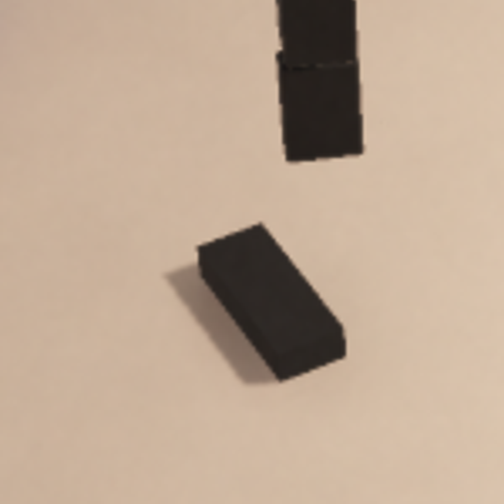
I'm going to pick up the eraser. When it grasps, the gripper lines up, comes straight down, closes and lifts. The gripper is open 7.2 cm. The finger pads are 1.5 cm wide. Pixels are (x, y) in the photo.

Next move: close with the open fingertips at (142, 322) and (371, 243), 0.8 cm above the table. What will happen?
It's held firmly, and lifts cleanly.
